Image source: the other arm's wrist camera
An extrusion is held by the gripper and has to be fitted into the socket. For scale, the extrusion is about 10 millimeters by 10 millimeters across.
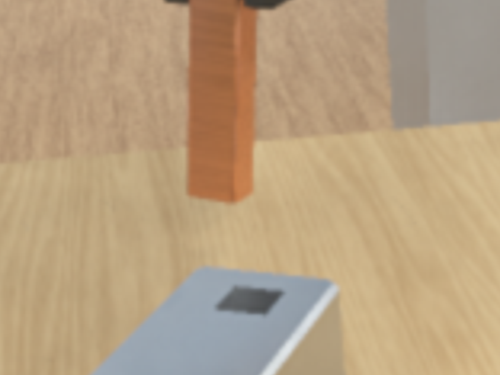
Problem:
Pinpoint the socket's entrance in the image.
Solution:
[249, 300]
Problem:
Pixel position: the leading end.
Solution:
[220, 194]
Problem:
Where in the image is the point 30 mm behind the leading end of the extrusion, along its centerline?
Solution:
[223, 38]
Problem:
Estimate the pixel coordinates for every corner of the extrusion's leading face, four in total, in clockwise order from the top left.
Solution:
[186, 195], [207, 184], [253, 192], [234, 204]
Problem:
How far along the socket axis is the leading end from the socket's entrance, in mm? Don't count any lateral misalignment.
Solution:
24.2 mm
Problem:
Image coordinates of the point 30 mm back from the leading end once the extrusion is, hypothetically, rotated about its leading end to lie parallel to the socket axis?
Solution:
[201, 40]
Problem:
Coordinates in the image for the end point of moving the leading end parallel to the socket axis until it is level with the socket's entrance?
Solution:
[234, 304]
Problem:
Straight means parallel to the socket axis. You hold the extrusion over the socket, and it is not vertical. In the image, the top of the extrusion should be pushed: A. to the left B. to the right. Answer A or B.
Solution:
A
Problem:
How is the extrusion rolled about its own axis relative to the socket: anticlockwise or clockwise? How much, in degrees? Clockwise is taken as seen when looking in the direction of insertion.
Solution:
Unclear from this view: probably between 7.0 deg clockwise and 23.0 deg anticlockwise. I'd look again from closer, or from another side.
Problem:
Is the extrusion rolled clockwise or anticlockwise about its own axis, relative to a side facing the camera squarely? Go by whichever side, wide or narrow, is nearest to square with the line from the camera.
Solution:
Clockwise
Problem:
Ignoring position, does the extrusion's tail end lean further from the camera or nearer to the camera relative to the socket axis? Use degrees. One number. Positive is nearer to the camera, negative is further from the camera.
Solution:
-4.9
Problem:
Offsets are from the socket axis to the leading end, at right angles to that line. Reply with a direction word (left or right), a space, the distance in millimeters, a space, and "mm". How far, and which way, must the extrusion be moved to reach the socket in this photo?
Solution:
right 3.2 mm
